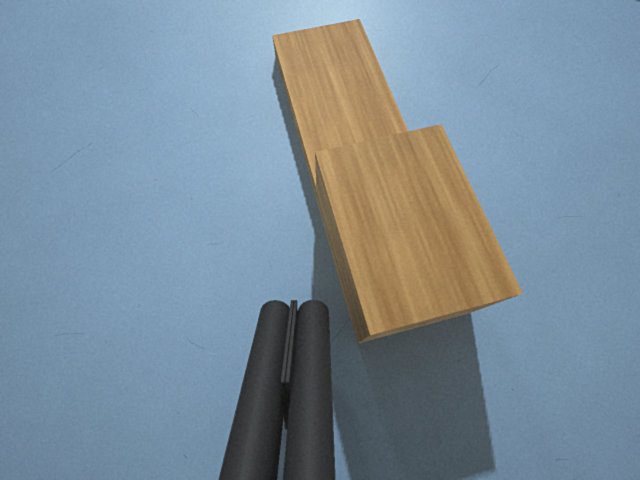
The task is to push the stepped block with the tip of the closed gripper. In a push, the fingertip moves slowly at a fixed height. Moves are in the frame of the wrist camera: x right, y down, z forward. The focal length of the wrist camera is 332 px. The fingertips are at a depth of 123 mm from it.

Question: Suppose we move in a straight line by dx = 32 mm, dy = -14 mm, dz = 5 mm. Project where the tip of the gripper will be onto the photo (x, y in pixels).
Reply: (379, 280)

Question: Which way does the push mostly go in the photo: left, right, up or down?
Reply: right

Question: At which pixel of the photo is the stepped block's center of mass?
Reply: (375, 185)

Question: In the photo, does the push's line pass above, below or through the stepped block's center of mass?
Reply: Below it

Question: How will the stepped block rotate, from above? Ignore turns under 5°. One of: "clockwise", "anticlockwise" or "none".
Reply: anticlockwise

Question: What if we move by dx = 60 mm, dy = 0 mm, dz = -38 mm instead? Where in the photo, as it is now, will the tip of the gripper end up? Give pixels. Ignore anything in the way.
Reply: (519, 357)

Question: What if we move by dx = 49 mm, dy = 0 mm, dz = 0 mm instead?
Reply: (426, 321)

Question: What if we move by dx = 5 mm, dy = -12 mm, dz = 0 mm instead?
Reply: (309, 289)
